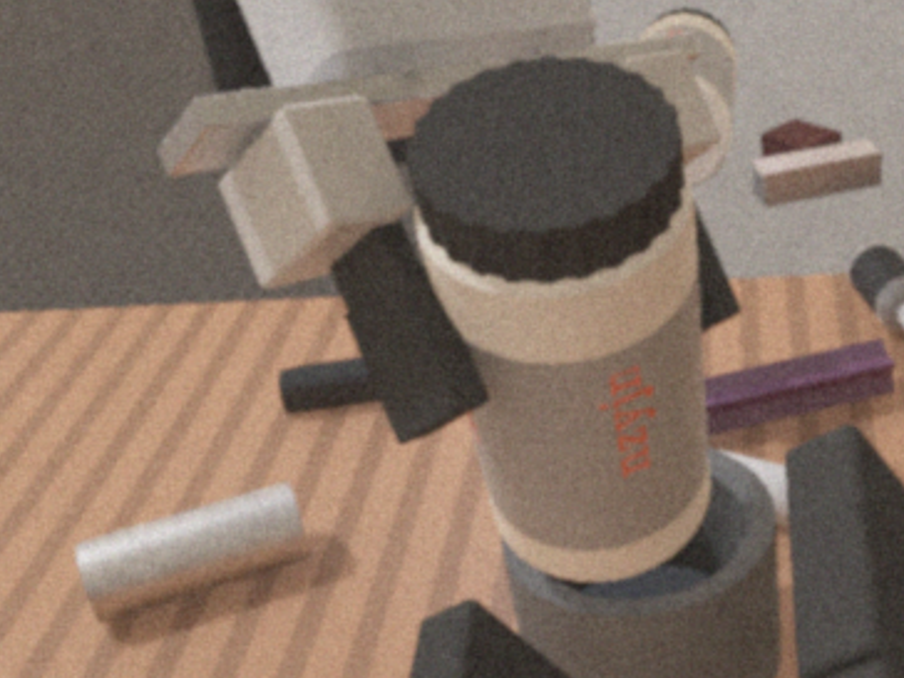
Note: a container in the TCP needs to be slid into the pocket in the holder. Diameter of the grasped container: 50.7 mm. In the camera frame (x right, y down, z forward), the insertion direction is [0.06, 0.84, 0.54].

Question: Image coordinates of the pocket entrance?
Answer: (638, 520)

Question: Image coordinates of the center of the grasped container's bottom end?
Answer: (602, 493)

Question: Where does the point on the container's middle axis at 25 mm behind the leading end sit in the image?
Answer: (591, 426)

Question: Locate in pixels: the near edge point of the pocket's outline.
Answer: (648, 591)

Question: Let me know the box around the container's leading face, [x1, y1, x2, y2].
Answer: [503, 416, 700, 577]

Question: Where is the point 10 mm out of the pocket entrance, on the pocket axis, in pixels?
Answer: (635, 487)

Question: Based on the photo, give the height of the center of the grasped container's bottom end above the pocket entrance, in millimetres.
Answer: 13.1

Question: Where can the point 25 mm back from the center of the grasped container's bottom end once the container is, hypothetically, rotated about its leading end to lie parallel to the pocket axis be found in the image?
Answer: (590, 405)

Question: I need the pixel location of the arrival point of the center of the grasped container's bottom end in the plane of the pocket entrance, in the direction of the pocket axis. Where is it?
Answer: (607, 536)

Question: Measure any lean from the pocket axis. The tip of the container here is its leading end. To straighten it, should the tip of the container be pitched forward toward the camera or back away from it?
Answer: The tip should be pitched forward toward the camera.

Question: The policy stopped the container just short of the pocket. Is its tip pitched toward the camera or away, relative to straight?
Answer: Its tip is pitched away from the camera.

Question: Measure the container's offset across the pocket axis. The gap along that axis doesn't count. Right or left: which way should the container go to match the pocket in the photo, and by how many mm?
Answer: Right, 7.8 mm

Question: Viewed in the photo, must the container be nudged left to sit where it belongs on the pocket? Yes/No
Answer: No

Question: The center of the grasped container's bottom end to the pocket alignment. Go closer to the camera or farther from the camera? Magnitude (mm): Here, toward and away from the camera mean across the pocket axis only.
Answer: 4.6 mm farther

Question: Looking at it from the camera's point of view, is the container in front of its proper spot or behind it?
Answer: front
